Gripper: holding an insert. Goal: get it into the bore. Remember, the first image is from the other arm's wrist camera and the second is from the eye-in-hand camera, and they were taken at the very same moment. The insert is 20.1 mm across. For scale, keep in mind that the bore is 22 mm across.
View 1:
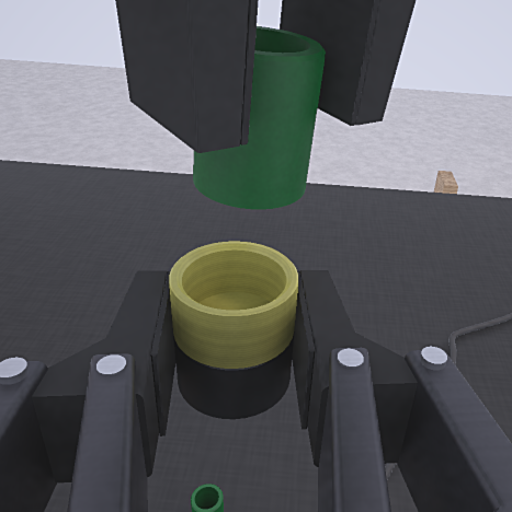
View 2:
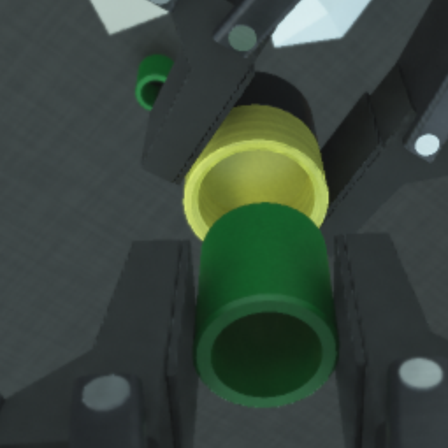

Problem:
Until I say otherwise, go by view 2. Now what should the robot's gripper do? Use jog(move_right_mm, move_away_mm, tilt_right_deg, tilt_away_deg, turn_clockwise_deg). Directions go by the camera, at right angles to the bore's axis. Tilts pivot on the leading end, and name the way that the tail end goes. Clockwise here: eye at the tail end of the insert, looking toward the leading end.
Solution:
jog(-0.5, 5.5, 2, 3, 0)
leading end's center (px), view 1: (250, 181)
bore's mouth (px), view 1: (234, 273)
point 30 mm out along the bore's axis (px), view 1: (234, 137)
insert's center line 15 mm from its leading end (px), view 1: (256, 99)
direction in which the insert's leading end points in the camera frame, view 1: [-0.14, 0.82, 0.56]
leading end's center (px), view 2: (264, 255)
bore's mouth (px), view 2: (257, 203)
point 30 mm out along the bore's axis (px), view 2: (264, 307)
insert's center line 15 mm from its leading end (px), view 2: (265, 313)
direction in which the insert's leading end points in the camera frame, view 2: [-0.13, -0.50, 0.85]
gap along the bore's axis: 23.7 mm
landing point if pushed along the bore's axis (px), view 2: (258, 178)
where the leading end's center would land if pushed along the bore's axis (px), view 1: (248, 287)
